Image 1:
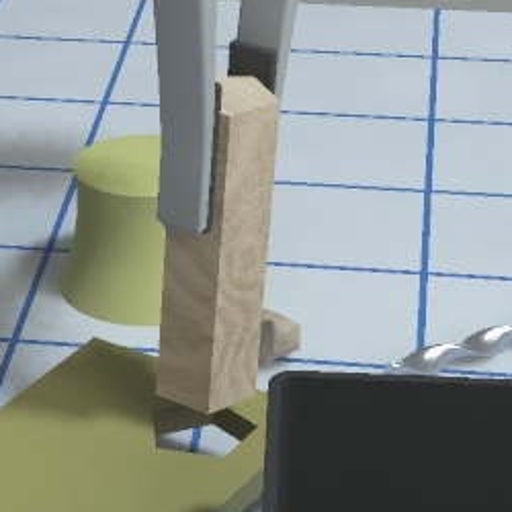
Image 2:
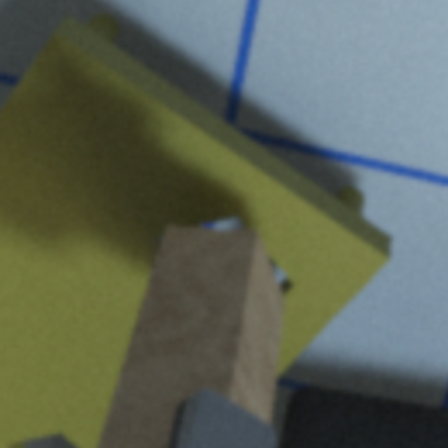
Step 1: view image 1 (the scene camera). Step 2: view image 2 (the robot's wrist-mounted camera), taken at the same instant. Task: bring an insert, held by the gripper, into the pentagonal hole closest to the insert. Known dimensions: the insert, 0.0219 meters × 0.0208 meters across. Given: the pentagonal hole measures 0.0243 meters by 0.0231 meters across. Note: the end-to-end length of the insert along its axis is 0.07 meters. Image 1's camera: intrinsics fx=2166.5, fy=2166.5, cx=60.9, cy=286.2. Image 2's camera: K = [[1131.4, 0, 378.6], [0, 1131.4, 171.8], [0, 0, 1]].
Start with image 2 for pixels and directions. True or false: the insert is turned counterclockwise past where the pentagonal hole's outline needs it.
False

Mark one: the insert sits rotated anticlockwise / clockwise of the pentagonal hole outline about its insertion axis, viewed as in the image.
clockwise

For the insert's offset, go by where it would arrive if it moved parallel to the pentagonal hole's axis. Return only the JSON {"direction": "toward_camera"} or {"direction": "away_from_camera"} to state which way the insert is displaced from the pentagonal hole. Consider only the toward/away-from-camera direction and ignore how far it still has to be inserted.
{"direction": "toward_camera"}

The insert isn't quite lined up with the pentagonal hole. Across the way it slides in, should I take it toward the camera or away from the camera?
away

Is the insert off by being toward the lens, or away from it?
Toward the lens, 5.6 mm.

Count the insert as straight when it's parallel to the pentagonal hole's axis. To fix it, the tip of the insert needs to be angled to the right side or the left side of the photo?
It needs to be angled to the right side.

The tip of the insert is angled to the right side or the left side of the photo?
It is angled to the left side.

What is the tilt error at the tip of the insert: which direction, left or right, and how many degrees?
Left, 2.6°
